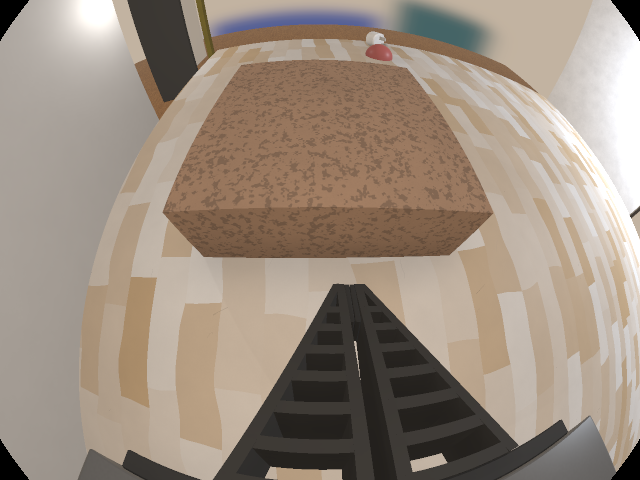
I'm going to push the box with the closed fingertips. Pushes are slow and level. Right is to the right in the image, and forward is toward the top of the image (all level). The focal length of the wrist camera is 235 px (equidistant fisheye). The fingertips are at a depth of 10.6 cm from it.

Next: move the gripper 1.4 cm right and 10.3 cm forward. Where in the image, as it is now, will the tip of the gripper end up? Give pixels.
[357, 145]

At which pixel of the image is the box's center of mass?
[327, 130]

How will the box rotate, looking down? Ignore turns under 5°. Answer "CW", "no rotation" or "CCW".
CCW

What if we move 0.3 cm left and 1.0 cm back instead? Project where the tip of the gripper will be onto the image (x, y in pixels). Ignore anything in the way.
[342, 314]

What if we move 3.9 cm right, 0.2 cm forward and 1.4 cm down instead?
[414, 294]

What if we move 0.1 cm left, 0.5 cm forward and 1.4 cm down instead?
[343, 292]

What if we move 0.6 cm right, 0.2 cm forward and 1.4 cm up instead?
[366, 279]
